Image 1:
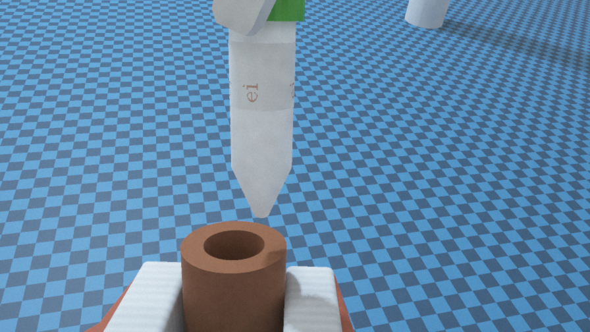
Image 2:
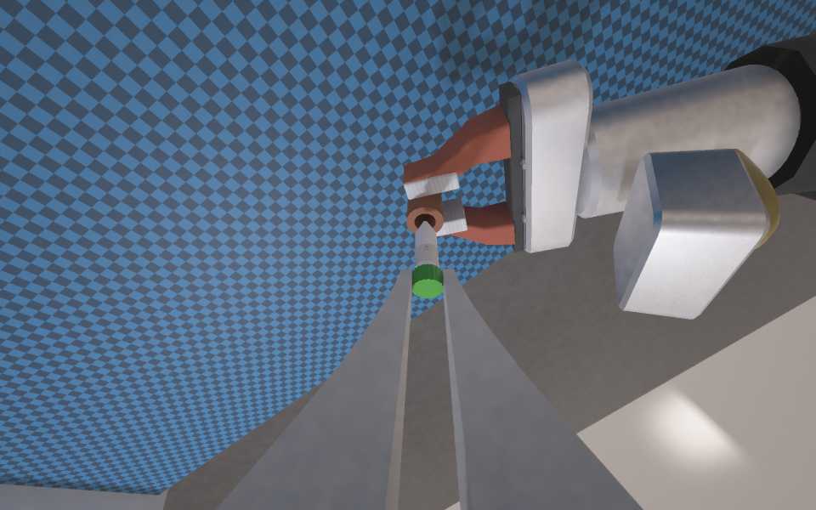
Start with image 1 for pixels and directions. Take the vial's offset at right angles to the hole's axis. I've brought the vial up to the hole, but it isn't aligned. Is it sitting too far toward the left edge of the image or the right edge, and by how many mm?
The right edge, 4.9 mm
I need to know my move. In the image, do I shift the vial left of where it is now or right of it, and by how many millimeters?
Left of it, 4.9 mm
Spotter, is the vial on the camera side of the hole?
Yes
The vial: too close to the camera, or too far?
Too close
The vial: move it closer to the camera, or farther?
Farther
